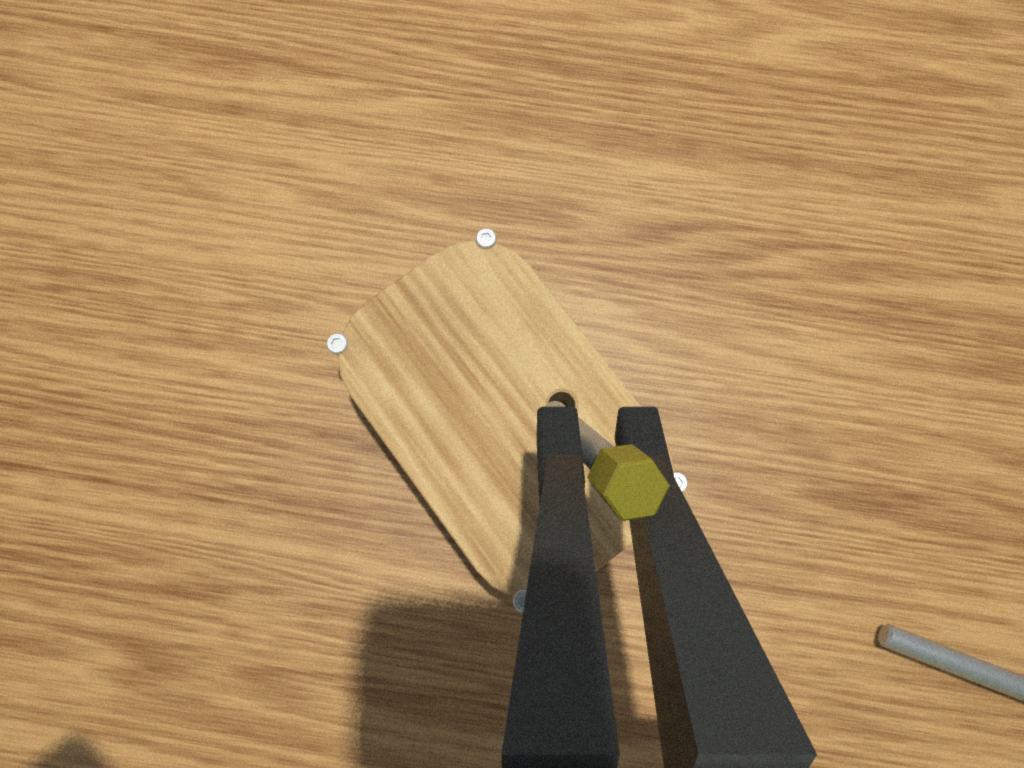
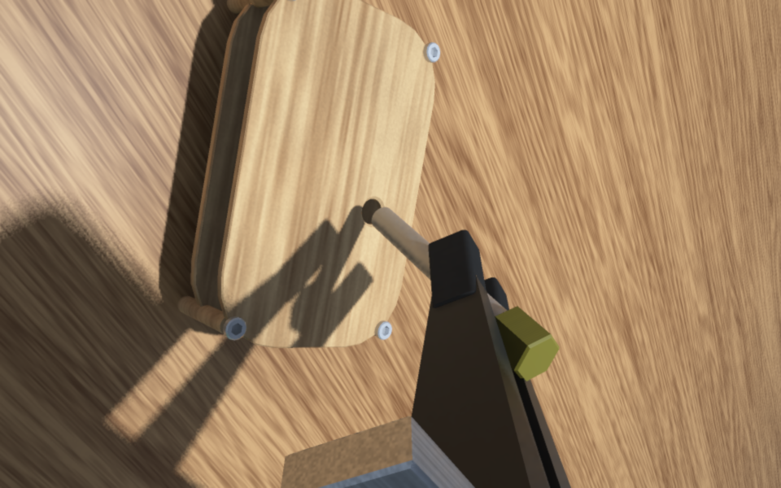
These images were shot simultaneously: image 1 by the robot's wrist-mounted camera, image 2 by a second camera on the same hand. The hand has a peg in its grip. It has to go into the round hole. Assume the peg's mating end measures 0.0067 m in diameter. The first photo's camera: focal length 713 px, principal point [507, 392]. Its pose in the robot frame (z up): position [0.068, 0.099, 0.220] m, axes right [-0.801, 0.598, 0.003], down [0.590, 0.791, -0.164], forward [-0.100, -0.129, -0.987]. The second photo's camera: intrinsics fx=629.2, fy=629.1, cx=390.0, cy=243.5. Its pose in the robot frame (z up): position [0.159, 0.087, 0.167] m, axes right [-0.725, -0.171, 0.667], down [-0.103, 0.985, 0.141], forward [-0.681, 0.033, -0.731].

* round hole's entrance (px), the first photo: [562, 404]
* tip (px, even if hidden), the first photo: [553, 413]
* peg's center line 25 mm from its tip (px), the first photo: [578, 435]
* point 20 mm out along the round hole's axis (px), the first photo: [568, 392]
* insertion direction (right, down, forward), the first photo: [0.00, 0.16, 0.99]
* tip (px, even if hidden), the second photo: [380, 216]
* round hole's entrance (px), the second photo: [373, 211]
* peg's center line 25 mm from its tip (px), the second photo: [430, 261]
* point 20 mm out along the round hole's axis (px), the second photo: [421, 219]
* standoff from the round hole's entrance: 8 mm
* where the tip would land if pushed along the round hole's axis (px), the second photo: [361, 213]
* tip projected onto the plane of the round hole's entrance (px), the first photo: [551, 417]

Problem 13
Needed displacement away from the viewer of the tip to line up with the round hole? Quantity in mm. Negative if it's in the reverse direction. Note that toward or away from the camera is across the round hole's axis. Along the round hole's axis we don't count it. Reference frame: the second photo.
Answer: +4

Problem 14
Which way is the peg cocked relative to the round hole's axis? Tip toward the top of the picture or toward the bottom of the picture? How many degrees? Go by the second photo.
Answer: 21° up

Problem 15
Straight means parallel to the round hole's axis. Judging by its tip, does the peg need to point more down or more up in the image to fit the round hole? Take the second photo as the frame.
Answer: down

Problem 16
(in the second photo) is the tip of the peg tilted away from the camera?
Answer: yes

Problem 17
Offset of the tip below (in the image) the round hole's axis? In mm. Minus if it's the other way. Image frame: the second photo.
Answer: +1

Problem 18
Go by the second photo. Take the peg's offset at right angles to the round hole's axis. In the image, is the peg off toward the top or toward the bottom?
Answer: Bottom

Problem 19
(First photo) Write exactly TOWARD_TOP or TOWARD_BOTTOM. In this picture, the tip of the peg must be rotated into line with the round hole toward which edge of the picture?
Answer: TOWARD_BOTTOM

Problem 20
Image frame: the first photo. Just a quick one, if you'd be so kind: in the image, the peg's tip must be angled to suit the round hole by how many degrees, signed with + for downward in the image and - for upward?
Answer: +20°
